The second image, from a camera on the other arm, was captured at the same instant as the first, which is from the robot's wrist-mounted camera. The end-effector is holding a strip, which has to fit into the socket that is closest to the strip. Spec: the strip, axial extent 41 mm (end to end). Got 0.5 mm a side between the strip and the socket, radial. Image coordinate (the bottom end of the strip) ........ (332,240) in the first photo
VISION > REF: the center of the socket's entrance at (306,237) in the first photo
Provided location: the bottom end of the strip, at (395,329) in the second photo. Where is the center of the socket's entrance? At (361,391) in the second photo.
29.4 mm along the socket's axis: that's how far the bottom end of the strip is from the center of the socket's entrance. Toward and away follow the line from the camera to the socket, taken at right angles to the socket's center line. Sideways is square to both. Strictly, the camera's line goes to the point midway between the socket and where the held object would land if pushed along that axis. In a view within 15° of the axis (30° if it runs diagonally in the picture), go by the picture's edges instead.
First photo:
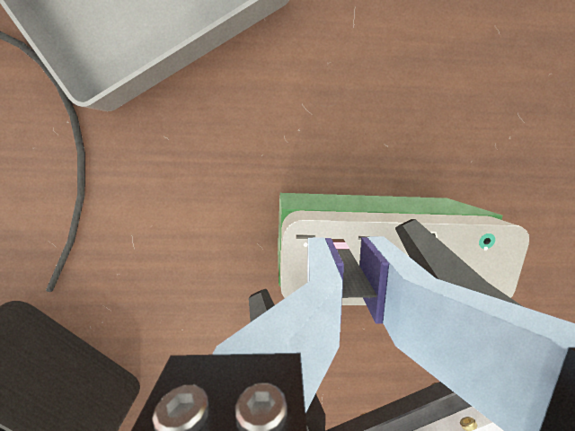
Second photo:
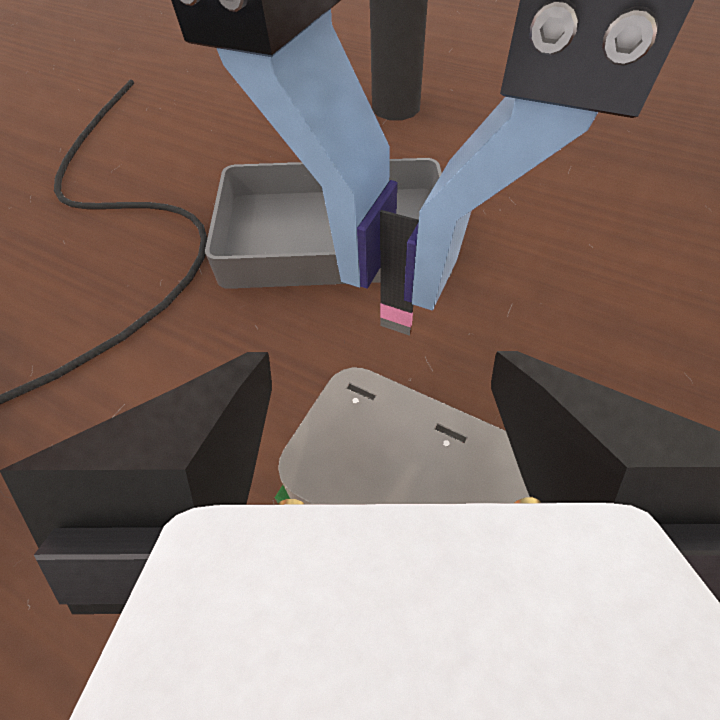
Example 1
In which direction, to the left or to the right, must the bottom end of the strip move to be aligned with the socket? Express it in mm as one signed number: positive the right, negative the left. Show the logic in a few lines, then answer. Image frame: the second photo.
Tip at (395,329), socket at (361,391)
Gap along the axis ≈ 29.4 mm
Pushed straight in, it lands at (390,379)
Its miss has a component of 28.7 px to the right
Scale that way ≈ 2.82 px/mm
Offset = 28.7 / 2.82 = 10.2 mm
Answer: -10.2
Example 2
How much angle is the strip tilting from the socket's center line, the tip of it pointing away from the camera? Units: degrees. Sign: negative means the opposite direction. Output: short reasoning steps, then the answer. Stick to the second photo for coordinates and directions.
Tip at (395,329)
30 mm back along its center line: (398,253)
If it were straight, that would be at (403,253)
The difference has a component of 0.4 px nearer to the camera
At about 2.87 px/mm, that's 0.4 / 2.87 = 0.1 mm
Its tail end leans asin(0.1 / 30) = 0° that way
Answer: 0
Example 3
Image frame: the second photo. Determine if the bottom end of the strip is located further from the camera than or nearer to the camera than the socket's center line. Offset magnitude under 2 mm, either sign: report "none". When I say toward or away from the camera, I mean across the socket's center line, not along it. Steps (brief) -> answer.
The second photo: tip at (395,329), socket at (361,391)
The first photo: tip at (332,240), socket at (306,237)
Let g be the gap along the axis, d the offset away from the second photo's camera, and s the offset to the right in the second photo
s ≈ 10.2 mm
In the second photo it looks 18.6 mm out along the axis: 0.49 g + 0.87 d - 0.06 s = 18.6
In the first photo it looks 4.7 mm out along the axis: 0.35 g - 0.93 d - 0.05 s = 4.7
Solving: g = 29.5 mm, d = 5.5 mm
Answer: further
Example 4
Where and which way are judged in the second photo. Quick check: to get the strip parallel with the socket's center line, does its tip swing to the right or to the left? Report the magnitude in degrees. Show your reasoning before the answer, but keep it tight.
Tip at (395,329)
30 mm back along its center line: (398,253)
If it were straight, that would be at (403,253)
The difference has a component of 4.7 px to the left
At about 4.13 px/mm, that's 4.7 / 4.13 = 1.1 mm
Its tail end leans asin(1.1 / 30) = 2° that way, so its tip points to the right
Answer: left, 2°
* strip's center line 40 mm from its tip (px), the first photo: (358,294)
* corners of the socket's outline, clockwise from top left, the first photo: (296,234), (315,235), (315,239), (296,238)
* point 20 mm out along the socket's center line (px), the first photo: (311,251)
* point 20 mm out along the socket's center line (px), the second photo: (360,360)
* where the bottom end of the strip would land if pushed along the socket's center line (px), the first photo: (320,220)
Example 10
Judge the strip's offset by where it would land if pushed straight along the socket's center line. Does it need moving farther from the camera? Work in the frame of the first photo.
Yes.
